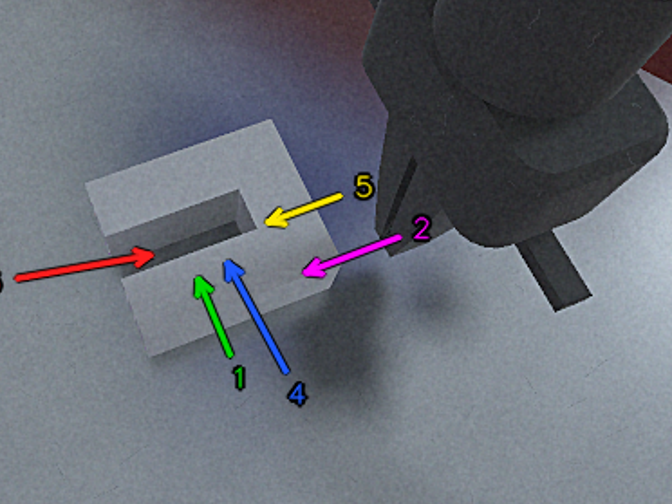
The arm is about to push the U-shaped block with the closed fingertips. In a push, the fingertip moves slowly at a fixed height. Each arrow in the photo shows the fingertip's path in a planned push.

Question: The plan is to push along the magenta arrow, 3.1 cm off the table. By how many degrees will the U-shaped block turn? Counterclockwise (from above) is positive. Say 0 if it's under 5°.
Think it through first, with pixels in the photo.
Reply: The push goes from (398, 237) to (306, 272).
In the photo, it goes mostly left.
The center of mass is at (216, 234). Projected to the push's height, it's at (217, 223).
The push's line passes below the center of mass.
Pushing left, below the center of mass, turns it clockwise.
Answer: -14
